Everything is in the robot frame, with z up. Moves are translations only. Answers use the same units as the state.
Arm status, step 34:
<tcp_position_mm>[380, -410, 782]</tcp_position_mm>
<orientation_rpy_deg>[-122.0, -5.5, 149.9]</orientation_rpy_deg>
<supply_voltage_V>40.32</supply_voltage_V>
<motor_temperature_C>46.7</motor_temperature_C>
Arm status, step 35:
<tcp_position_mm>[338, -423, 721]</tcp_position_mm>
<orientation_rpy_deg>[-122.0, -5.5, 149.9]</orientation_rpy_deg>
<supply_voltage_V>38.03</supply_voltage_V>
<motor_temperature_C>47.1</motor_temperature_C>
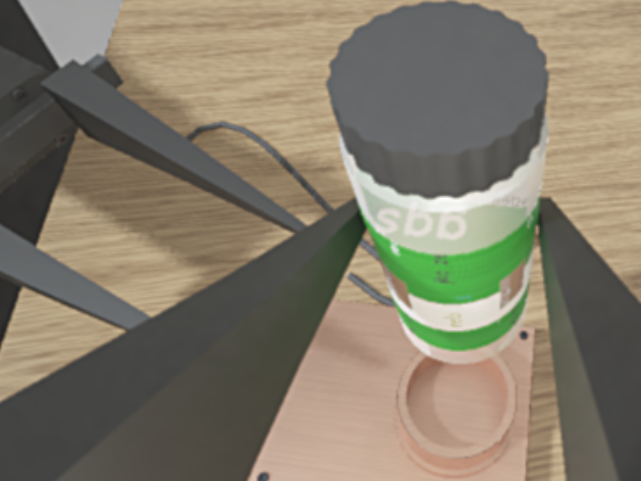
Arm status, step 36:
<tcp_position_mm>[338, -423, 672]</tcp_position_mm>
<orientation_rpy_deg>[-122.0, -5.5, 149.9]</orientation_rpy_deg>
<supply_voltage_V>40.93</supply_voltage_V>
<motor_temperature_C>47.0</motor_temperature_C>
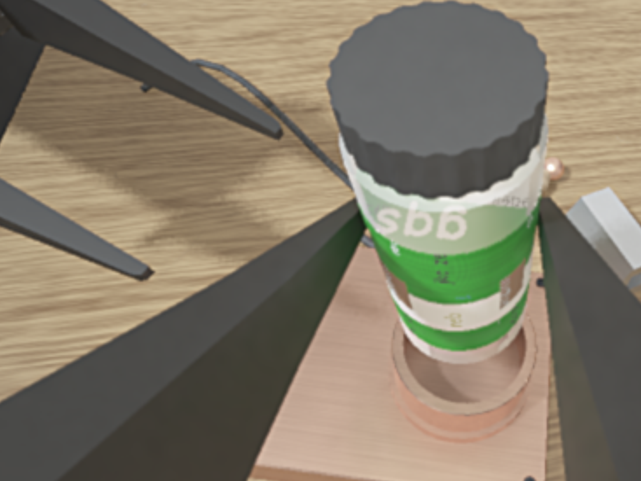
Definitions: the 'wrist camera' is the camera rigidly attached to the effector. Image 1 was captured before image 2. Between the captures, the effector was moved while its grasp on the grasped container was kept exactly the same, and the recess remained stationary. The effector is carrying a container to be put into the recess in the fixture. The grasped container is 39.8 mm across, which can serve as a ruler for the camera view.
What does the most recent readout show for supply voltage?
40.93 V
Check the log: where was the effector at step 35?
[338, -423, 721]
